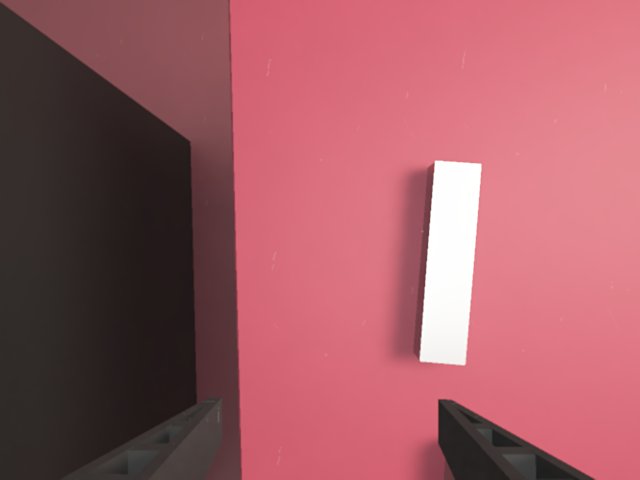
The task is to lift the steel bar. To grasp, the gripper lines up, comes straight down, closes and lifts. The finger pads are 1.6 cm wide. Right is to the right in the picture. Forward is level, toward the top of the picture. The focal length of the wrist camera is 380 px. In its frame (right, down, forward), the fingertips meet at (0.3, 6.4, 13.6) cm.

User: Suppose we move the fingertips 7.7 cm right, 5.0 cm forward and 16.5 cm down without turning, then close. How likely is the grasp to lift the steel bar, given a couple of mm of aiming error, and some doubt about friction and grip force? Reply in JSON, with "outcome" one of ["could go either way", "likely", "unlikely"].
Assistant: {"outcome": "likely"}

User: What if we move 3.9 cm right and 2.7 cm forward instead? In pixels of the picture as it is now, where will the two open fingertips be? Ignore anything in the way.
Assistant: (331, 343) and (550, 344)

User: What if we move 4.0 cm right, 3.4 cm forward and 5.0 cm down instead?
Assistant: (331, 303) and (489, 303)

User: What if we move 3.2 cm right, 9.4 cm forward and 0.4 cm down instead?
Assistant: (312, 158) and (523, 157)

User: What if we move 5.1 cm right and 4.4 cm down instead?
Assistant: (354, 377) and (520, 378)

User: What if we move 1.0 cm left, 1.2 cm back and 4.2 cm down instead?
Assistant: (226, 402) and (390, 403)

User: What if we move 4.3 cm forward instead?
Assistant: (222, 300) and (437, 300)

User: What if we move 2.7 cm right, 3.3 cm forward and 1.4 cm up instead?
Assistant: (291, 337) and (535, 338)
